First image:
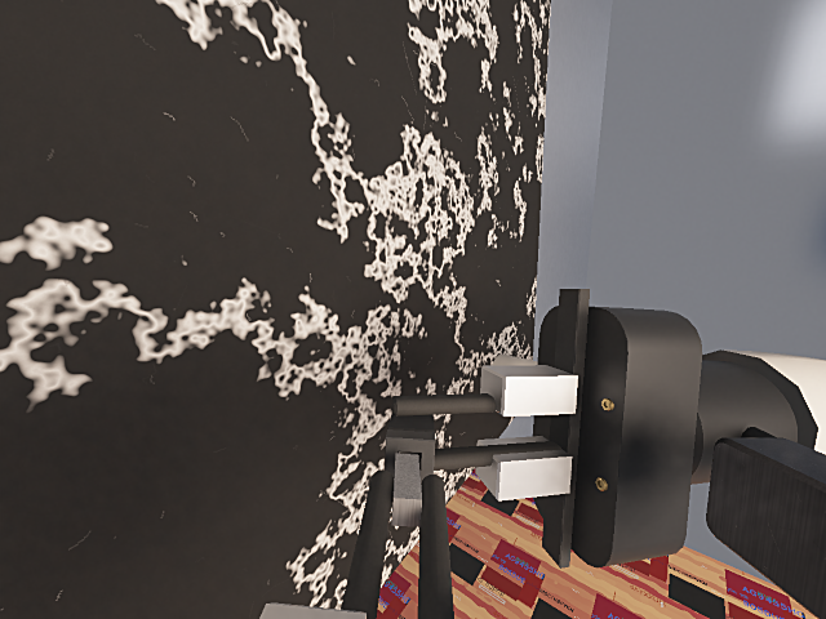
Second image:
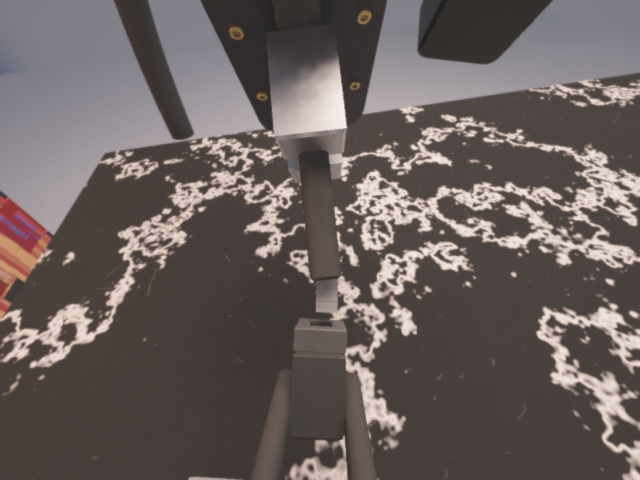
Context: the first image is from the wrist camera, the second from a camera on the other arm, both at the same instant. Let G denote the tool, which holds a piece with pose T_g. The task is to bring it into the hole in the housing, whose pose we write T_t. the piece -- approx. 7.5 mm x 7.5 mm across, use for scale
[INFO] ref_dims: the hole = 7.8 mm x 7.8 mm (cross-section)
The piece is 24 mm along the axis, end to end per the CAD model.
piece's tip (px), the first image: (406, 464)
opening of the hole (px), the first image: (409, 463)
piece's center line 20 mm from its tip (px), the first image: (406, 502)
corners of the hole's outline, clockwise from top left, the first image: (398, 451), (420, 453), (419, 475), (397, 473)
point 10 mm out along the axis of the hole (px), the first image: (407, 479)
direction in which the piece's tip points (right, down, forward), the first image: [-0.03, -0.06, 1.00]
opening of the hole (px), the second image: (321, 323)
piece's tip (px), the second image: (326, 310)
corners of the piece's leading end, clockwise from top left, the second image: (317, 307), (336, 308), (337, 312), (315, 312)
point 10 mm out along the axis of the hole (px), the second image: (322, 295)
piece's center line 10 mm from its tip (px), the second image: (327, 282)
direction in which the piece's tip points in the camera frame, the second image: [-0.03, 1.00, -0.05]
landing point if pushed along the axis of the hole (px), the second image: (326, 323)
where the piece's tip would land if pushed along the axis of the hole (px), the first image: (406, 458)
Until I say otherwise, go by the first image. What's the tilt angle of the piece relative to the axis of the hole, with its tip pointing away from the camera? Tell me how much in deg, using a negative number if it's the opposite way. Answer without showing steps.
-1
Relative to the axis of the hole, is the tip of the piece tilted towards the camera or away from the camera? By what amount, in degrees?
towards, 1°
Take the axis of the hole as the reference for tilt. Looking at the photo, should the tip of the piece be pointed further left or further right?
It should be pointed further right.
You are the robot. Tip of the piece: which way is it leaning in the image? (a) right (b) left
b
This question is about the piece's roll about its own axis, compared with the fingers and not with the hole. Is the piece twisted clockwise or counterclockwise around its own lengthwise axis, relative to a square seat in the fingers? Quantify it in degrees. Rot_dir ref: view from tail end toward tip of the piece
0°
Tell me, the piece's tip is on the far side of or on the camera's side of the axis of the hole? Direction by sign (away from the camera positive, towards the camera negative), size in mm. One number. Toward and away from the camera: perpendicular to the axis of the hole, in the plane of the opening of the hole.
-1.8
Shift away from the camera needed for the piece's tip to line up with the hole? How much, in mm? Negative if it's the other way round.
1.8
